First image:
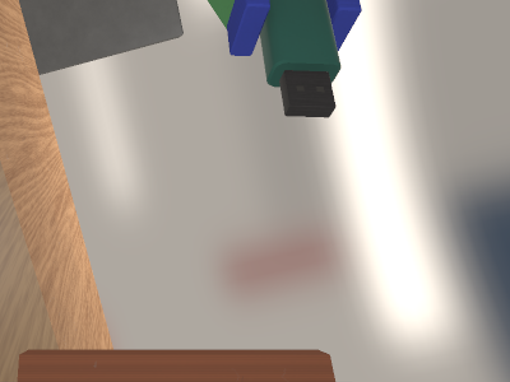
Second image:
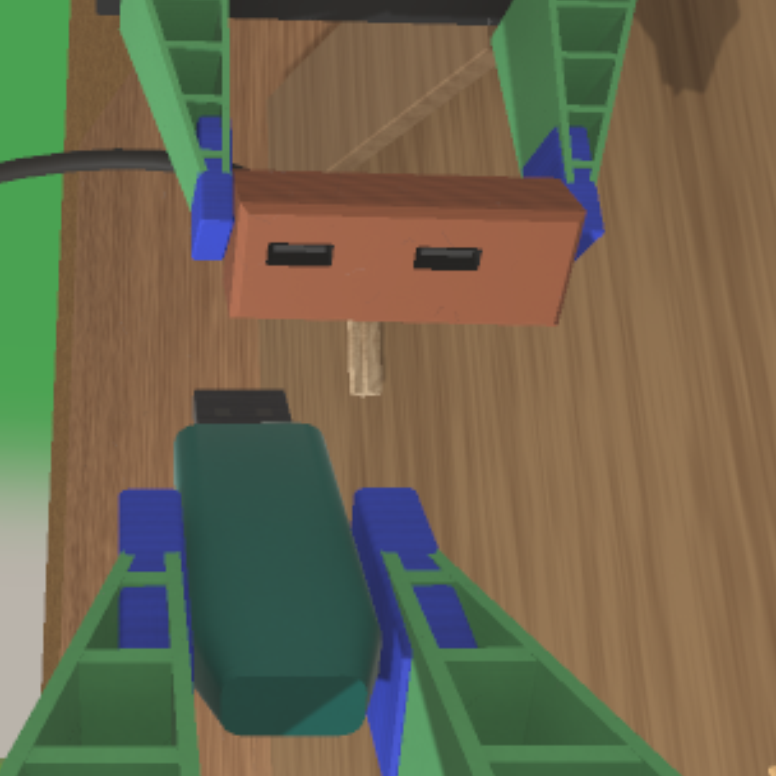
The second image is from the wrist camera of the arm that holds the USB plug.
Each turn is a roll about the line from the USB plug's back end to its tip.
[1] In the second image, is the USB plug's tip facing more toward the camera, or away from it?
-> away

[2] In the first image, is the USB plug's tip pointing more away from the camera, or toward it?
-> toward
